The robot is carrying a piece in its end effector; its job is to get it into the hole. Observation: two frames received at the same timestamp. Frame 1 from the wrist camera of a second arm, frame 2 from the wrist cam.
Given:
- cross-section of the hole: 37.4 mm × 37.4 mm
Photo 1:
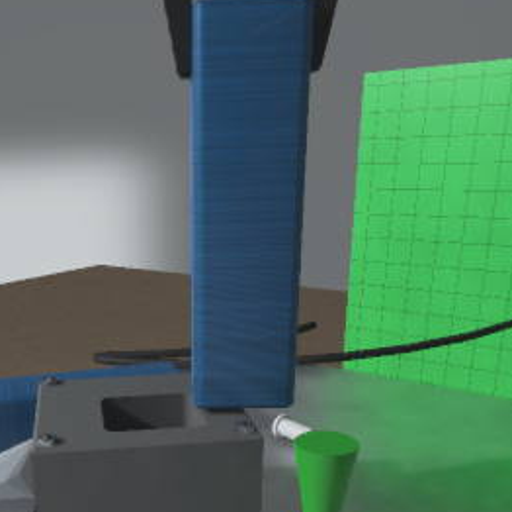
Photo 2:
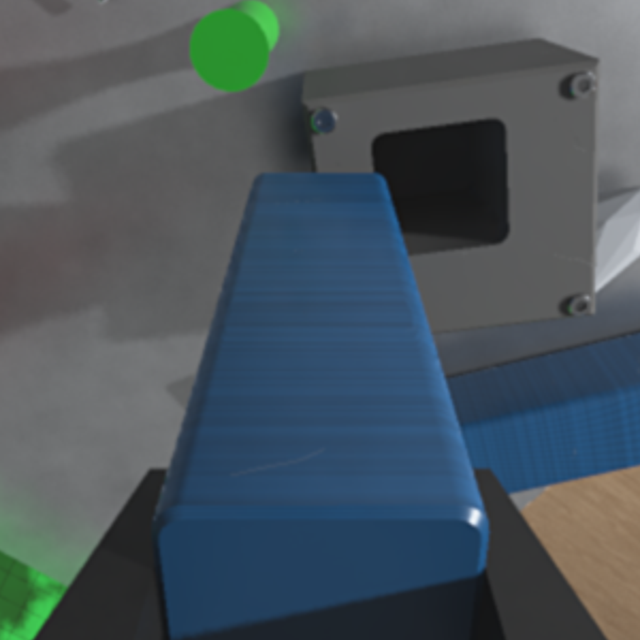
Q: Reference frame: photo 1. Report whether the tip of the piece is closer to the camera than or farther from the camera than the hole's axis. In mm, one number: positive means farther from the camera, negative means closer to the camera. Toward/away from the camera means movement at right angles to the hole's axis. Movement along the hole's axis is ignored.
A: +13.6
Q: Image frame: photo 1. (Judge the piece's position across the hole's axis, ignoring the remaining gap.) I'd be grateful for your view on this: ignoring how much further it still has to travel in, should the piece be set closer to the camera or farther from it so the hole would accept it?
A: closer
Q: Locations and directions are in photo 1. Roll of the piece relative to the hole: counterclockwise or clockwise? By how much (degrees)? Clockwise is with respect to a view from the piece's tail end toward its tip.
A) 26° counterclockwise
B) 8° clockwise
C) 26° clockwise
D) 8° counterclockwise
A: B
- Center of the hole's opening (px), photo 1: (151, 411)
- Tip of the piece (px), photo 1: (239, 393)
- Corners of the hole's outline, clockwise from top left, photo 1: (99, 398), (191, 392), (208, 425), (104, 432)
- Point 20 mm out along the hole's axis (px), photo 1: (149, 360)
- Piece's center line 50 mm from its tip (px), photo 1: (242, 264)
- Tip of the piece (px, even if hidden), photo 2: (319, 234)
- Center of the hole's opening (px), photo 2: (441, 190)
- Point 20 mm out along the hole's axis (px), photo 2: (454, 213)
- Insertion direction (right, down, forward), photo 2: [0.00, -0.41, 0.91]
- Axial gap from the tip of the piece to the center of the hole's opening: 2.4 mm
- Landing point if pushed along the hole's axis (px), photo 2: (319, 231)
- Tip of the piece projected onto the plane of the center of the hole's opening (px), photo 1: (239, 398)
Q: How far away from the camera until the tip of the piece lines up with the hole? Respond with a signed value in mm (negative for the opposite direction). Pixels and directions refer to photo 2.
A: -2.9
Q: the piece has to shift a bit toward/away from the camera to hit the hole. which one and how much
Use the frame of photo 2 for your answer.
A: toward, 2.9 mm
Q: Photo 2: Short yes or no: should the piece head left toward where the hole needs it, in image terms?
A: No
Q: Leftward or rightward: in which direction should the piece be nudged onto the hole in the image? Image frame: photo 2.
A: Rightward
